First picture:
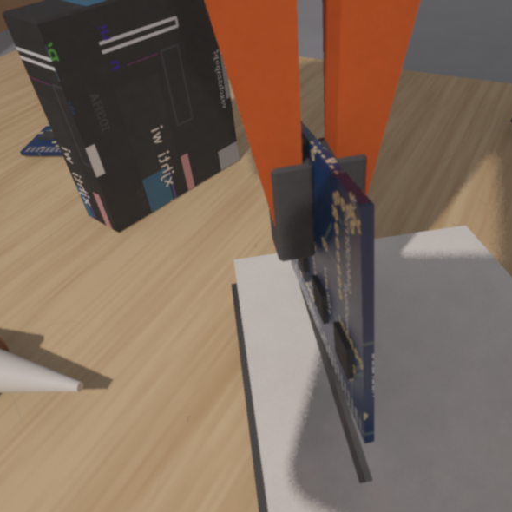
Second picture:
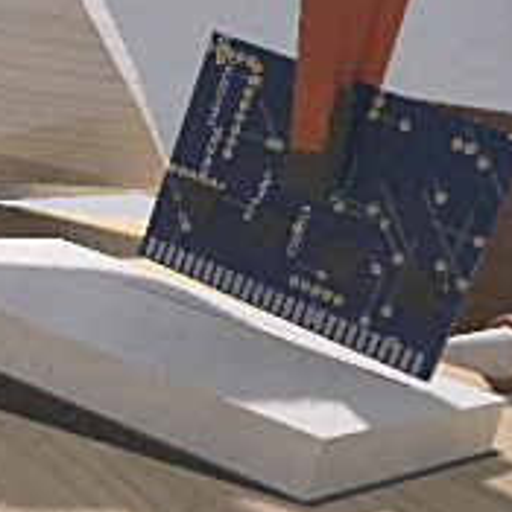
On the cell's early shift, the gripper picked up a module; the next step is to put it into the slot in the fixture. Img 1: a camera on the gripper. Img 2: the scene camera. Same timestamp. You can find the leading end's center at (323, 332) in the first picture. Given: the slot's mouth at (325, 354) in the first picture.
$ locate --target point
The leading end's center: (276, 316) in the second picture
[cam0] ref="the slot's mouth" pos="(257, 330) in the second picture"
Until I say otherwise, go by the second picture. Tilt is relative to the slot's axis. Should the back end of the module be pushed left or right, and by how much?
Left, 5°
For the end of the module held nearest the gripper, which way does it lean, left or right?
right
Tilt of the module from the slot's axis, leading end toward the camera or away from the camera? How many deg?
0 deg
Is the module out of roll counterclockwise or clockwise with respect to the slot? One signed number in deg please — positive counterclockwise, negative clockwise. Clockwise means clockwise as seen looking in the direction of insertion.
2
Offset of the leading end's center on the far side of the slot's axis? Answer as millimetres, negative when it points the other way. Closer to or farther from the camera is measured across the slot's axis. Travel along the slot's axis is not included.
-1
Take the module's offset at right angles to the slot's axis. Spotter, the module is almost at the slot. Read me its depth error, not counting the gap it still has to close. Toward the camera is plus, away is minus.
+1 mm
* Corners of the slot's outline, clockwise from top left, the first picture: (296, 274), (304, 272), (372, 479), (359, 481)
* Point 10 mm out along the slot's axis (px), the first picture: (324, 317)
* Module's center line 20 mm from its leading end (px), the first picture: (315, 245)
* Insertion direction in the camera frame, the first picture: [0.06, 0.75, 0.66]
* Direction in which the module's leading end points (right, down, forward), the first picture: [0.10, 0.79, 0.60]
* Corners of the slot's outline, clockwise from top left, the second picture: (119, 281), (126, 280), (411, 385), (405, 386)
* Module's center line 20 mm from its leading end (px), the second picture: (319, 201)
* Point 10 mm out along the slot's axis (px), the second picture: (273, 273)
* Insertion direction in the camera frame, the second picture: [-0.21, 0.92, 0.32]
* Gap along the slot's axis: 3 mm
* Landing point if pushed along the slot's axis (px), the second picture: (271, 335)
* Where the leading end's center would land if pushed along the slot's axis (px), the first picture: (323, 344)
